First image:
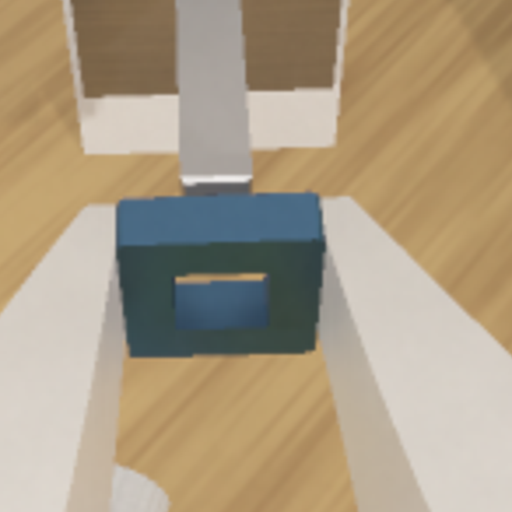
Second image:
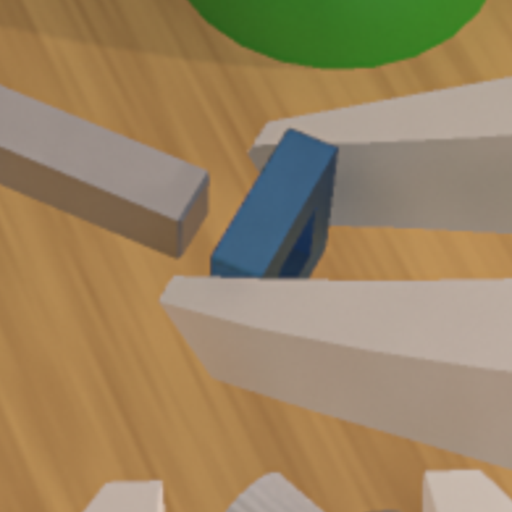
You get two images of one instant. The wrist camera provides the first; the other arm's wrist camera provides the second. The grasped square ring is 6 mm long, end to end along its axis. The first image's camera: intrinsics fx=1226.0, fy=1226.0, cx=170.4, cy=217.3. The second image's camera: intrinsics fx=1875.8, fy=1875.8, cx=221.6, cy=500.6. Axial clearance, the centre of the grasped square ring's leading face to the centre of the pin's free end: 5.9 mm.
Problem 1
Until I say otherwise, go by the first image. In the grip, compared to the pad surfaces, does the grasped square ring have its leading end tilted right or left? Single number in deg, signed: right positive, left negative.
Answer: 0

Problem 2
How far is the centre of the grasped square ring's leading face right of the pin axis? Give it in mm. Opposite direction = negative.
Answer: 0.0

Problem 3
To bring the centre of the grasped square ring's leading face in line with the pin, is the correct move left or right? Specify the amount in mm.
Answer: 0.0 mm
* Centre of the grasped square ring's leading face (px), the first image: (218, 254)
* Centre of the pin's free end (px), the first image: (216, 202)
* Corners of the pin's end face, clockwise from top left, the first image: (184, 183), (248, 181), (247, 220), (186, 223)
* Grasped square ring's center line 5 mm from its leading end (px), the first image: (220, 297)
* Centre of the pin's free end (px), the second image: (196, 217)
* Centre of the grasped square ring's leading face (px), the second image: (246, 242)
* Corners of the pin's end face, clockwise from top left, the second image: (209, 178), (208, 213), (182, 255), (182, 221)
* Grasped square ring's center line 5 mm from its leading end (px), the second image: (290, 260)
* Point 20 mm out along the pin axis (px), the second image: (371, 290)
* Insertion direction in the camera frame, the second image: [-0.90, -0.40, 0.18]
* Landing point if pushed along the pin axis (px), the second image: (195, 220)
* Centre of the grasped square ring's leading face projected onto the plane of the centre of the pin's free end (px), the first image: (216, 206)
